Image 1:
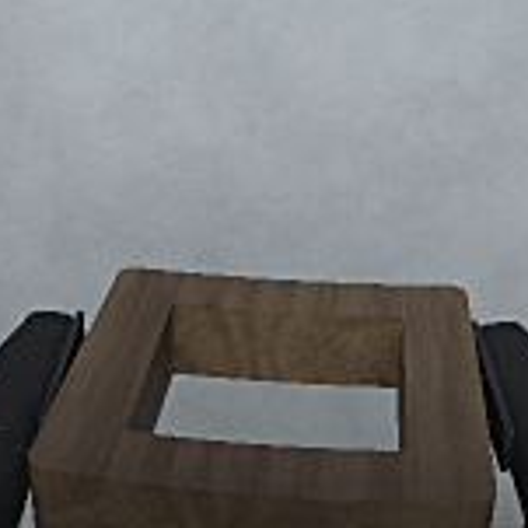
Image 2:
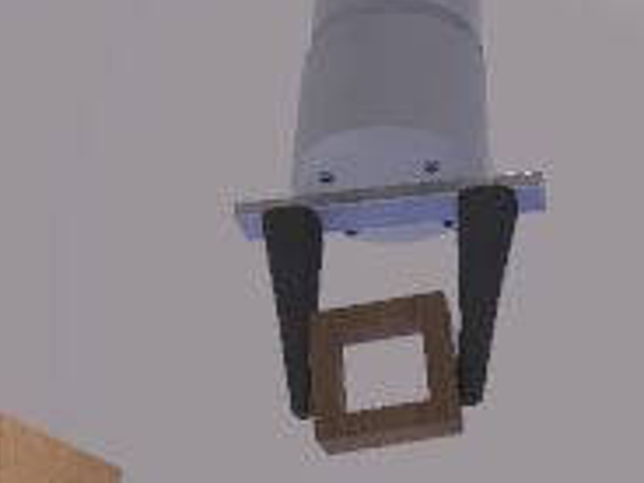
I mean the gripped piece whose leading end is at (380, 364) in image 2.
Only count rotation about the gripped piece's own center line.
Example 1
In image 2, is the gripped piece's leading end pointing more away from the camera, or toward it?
Toward

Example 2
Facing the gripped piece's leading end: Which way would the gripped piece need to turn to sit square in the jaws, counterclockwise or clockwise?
Clockwise
